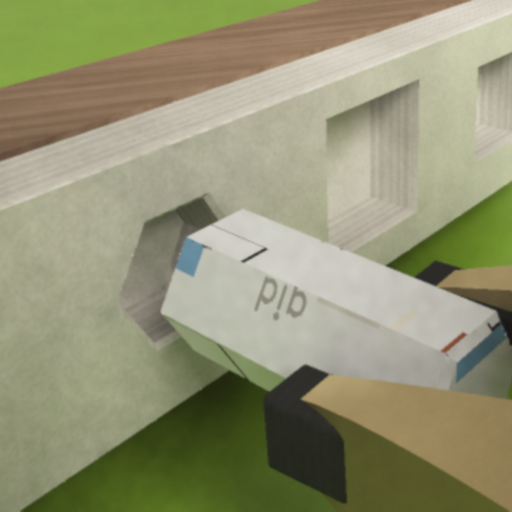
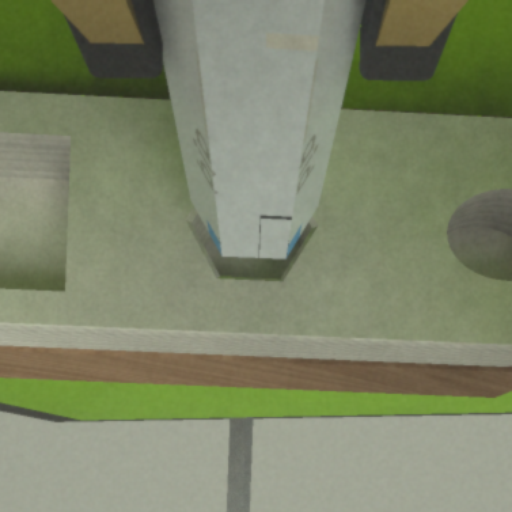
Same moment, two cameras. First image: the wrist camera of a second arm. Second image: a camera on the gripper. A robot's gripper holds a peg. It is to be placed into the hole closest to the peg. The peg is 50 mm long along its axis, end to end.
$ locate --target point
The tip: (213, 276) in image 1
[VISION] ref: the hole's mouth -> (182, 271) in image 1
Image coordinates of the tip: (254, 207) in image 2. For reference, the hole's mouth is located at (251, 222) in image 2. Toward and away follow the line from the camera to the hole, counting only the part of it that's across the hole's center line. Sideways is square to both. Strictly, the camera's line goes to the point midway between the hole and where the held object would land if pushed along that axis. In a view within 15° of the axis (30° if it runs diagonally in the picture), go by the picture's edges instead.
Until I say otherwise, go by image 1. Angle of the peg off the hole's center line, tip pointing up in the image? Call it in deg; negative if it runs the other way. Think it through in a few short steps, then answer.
Tip at (213, 276)
30 mm back along its center line: (357, 344)
If it were straight, that would be at (360, 337)
The difference has a component of 7.6 px down in the image
At about 7.19 px/mm, that's 7.6 / 7.19 = 1.1 mm
Its tail end leans asin(1.1 / 30) = 2° that way, so its tip points up in the image
Answer: 2

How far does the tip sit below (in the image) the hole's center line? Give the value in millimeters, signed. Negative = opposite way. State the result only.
-1.1

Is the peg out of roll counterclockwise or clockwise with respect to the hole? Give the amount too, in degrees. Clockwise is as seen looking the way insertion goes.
Counterclockwise, 1°

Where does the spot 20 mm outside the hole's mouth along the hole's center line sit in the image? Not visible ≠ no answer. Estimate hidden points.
(271, 308)

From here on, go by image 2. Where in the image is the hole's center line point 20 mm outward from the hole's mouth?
(248, 149)

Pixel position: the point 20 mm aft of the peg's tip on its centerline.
(256, 117)

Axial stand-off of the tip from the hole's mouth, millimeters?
8.4 mm

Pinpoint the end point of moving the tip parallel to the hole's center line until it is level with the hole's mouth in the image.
(255, 232)

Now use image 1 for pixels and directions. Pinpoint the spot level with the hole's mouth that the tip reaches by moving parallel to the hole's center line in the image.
(178, 262)

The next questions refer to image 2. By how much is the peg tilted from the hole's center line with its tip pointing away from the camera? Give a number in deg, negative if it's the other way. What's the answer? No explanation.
-1

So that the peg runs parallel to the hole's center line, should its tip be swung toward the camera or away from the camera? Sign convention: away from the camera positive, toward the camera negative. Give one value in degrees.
1
